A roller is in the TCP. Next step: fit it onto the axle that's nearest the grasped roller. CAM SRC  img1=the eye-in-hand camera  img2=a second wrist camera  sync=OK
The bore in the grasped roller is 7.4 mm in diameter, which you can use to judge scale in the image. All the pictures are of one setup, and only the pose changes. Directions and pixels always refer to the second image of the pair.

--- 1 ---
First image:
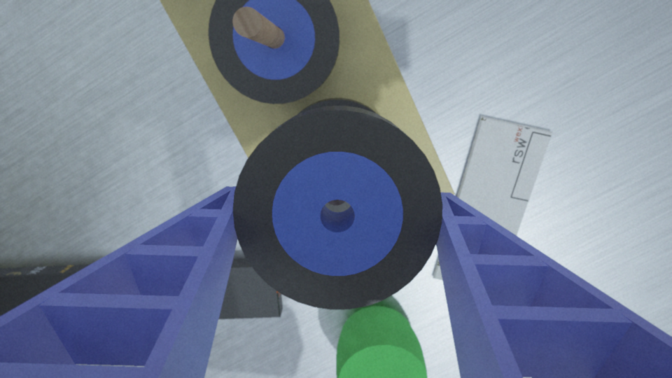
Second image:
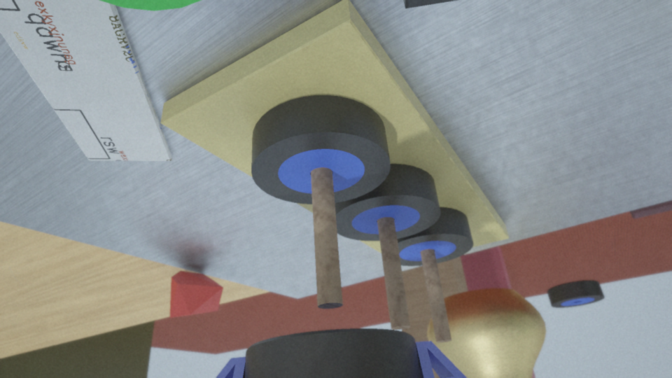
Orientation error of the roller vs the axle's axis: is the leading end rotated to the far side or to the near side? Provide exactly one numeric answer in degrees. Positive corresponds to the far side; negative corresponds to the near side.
0
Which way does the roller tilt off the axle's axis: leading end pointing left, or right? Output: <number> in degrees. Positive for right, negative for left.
0
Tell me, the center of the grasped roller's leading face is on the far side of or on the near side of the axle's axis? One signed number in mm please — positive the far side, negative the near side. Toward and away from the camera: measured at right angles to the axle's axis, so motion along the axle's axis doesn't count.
1.5
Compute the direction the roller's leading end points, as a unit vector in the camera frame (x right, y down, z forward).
[-0.07, -0.88, 0.48]

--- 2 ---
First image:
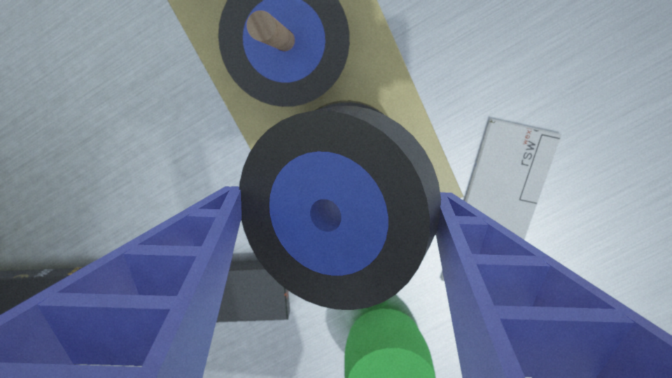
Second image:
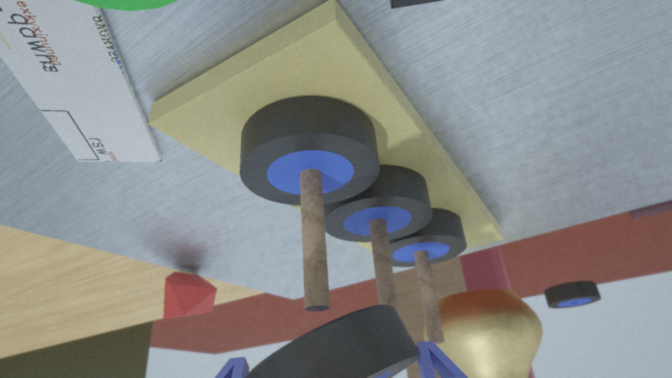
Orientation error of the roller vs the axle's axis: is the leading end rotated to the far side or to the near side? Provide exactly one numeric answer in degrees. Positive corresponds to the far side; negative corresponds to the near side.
3
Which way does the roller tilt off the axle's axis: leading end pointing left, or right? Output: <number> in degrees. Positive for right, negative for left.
-22
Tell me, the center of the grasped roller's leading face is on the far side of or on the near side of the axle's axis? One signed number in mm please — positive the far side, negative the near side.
2.4
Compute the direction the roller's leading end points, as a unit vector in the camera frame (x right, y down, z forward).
[-0.44, -0.77, 0.46]

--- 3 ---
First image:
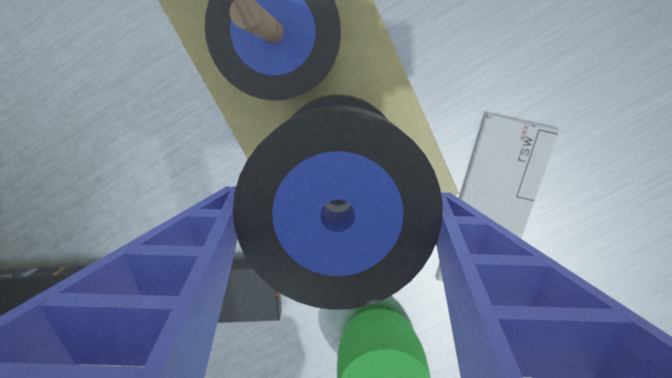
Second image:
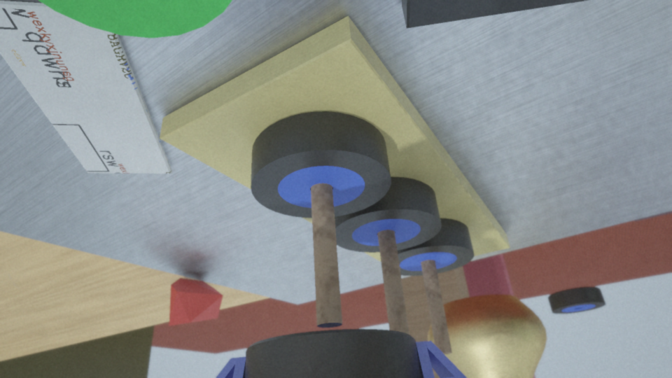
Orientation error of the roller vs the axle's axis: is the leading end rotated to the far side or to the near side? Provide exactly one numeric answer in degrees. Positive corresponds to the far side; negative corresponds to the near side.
0
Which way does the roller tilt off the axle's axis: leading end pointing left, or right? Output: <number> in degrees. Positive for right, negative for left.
0
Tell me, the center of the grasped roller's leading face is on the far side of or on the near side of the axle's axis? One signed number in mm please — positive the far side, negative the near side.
0.0
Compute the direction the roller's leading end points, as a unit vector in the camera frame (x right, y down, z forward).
[-0.06, -0.88, 0.47]
